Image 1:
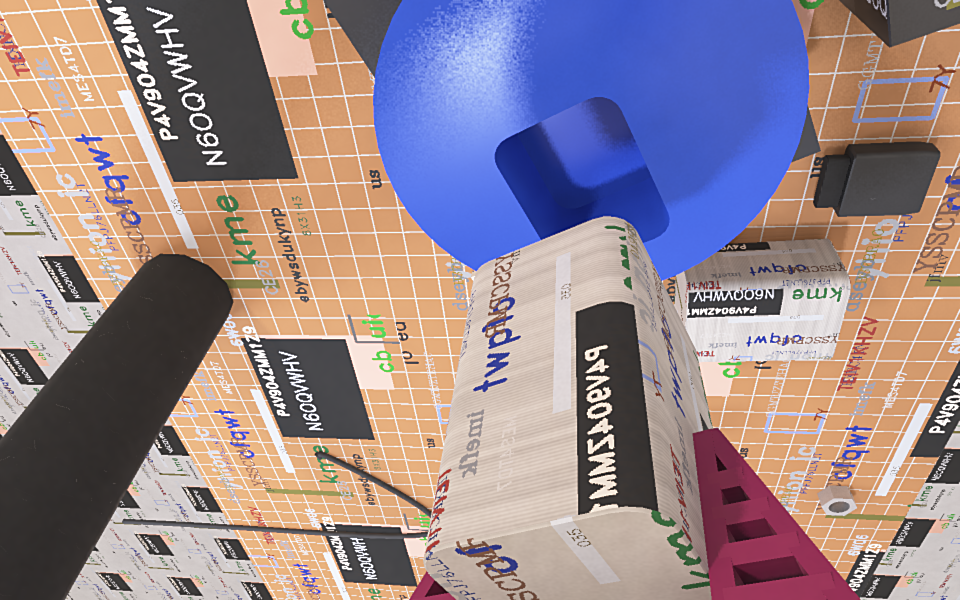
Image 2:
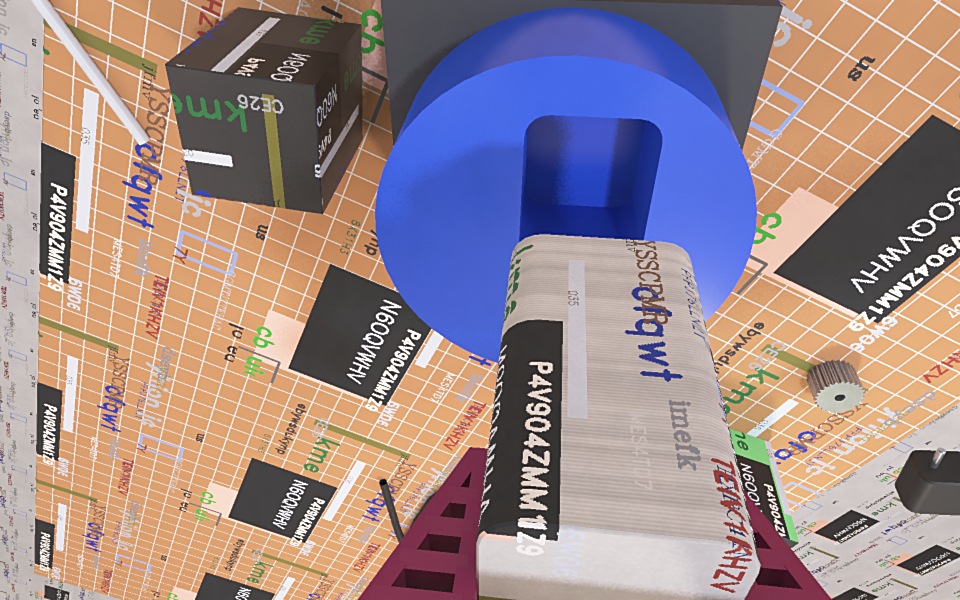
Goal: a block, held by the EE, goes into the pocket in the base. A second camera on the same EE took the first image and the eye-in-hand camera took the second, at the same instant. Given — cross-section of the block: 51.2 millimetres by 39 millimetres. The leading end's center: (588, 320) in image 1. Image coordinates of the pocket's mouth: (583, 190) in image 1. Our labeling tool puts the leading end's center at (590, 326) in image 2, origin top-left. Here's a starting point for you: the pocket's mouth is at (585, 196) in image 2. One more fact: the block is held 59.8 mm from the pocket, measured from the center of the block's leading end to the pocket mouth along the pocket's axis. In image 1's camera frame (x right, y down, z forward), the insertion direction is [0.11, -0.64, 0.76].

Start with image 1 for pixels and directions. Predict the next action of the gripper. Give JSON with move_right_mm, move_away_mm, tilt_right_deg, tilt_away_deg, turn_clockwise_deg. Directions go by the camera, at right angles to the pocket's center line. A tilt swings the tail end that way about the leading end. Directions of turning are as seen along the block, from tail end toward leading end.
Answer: {"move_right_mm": -0.1, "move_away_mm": -0.3, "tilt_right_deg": 0, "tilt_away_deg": 0, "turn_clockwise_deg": 0}
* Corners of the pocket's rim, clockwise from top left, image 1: (485, 148), (611, 87), (676, 230), (561, 273)
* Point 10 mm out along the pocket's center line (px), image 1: (584, 207)
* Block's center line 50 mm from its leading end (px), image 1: (594, 505)
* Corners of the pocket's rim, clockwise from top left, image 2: (525, 113), (667, 120), (638, 268), (517, 260)
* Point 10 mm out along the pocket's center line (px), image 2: (586, 214)
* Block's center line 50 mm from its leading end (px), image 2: (595, 511)
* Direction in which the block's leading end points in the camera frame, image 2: [0.11, -0.64, 0.76]
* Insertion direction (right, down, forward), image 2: [0.11, -0.64, 0.76]
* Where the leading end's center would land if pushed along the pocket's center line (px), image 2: (585, 196)
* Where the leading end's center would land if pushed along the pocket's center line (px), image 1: (584, 191)
